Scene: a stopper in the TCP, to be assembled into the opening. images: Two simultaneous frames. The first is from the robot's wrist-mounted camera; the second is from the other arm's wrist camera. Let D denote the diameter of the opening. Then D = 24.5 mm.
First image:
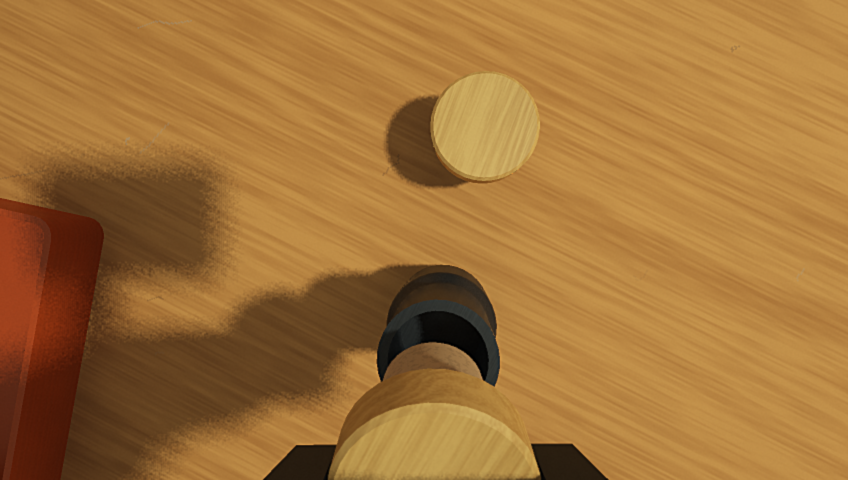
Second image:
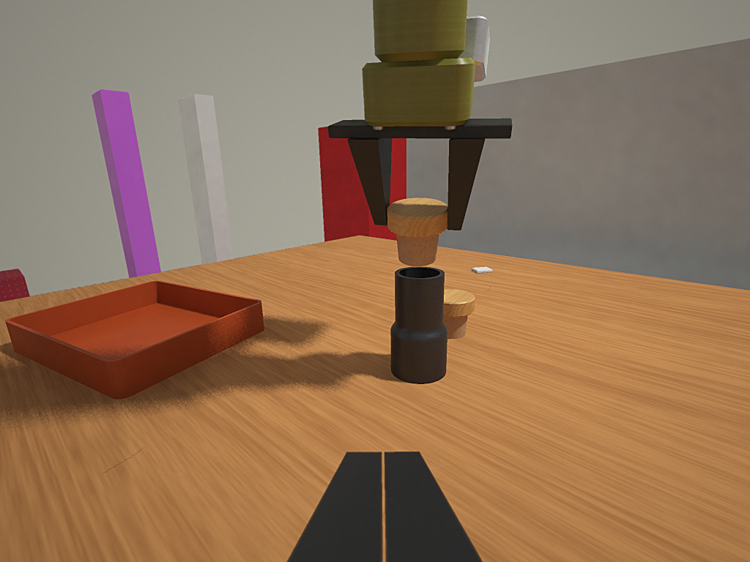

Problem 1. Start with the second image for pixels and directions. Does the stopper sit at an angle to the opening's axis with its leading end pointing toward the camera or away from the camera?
Away

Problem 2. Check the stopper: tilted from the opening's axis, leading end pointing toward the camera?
No

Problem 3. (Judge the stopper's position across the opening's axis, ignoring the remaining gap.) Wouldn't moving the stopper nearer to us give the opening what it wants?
No

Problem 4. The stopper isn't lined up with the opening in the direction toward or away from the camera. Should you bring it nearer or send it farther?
Farther
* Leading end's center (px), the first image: x=432, y=387
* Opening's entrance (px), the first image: x=437, y=361
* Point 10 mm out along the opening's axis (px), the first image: x=436, y=374
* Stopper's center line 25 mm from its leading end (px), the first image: x=433, y=472
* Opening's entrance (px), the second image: x=419, y=272
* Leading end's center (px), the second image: x=417, y=257
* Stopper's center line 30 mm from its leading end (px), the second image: x=417, y=208
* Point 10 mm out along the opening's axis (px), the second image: x=419, y=256
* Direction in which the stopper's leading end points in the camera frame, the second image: [0.04, 0.87, 0.49]
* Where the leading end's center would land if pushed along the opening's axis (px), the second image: x=417, y=273
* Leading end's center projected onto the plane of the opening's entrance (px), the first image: x=434, y=373
